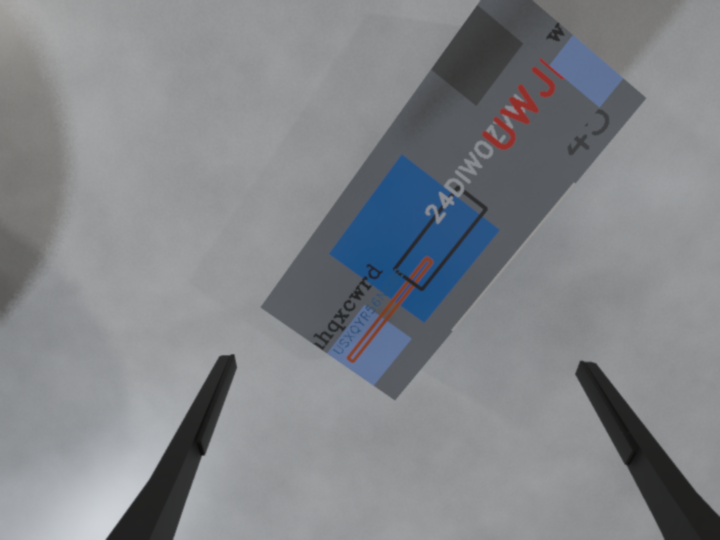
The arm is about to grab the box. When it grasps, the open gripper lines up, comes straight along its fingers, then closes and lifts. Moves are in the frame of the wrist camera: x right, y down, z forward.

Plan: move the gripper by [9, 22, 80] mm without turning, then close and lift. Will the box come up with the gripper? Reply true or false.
false
